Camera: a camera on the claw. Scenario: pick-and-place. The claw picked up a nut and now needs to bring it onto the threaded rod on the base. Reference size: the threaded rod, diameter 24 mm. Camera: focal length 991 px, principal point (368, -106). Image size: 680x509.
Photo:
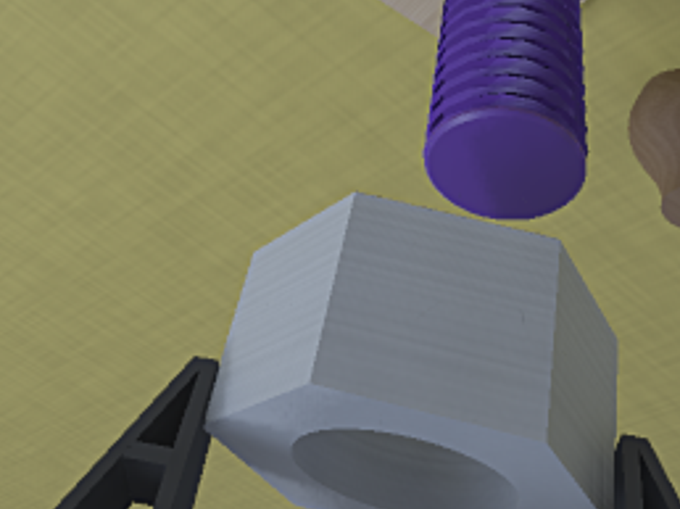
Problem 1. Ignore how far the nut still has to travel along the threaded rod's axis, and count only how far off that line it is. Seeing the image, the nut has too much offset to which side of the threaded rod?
The left

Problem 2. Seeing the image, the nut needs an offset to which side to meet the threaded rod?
The right

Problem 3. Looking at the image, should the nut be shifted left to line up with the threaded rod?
No

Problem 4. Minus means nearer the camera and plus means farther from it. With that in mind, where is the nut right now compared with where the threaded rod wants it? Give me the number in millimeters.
-5.5 mm

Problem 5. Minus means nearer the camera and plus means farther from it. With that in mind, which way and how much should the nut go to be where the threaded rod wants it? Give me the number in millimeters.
+5.5 mm

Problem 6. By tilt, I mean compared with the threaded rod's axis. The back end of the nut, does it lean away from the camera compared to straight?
Yes

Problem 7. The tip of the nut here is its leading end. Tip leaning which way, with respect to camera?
Toward the camera.

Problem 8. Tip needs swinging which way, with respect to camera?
Away from the camera.

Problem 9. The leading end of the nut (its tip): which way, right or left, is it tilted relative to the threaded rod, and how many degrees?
Right, 3°

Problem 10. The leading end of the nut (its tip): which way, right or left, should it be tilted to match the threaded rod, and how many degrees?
Left, 3°

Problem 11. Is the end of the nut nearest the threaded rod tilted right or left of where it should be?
right
